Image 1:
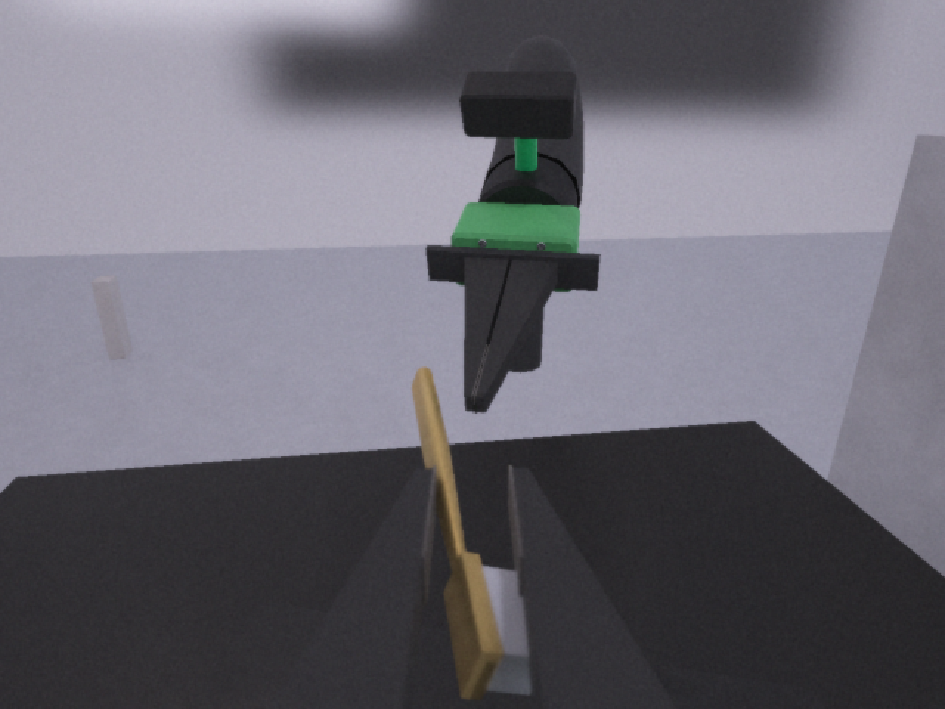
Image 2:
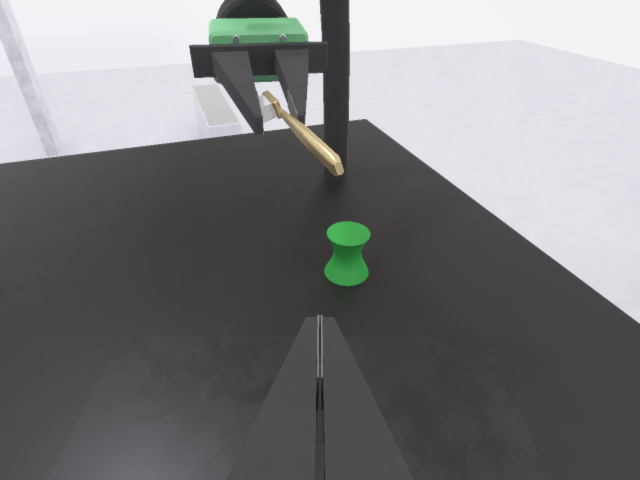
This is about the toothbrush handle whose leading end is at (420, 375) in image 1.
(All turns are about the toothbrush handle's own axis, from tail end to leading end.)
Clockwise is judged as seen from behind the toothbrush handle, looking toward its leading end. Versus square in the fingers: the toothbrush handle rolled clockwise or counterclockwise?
Clockwise

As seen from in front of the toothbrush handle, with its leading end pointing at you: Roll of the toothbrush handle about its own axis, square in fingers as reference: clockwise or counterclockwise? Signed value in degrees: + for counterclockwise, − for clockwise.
19.7

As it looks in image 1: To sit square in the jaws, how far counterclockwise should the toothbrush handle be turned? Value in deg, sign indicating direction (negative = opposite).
19.7

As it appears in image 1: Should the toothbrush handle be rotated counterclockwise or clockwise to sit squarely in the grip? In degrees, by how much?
Counterclockwise, 19.7°
